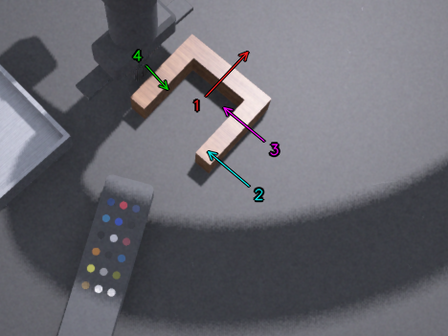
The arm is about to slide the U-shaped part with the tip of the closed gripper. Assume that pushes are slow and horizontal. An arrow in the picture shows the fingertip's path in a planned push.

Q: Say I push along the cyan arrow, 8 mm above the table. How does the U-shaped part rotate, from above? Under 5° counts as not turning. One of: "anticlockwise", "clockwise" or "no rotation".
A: clockwise
